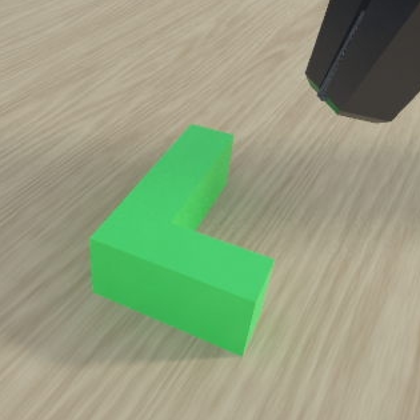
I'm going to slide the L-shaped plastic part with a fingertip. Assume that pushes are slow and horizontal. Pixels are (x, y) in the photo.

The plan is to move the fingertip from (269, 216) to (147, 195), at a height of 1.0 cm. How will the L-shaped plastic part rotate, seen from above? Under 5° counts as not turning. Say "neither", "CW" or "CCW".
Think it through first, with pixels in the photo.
In the photo, it goes mostly left.
The center of mass is at (179, 227).
The push's line passes above the center of mass.
Pushing left, above the center of mass, turns it counterclockwise.
Answer: CCW
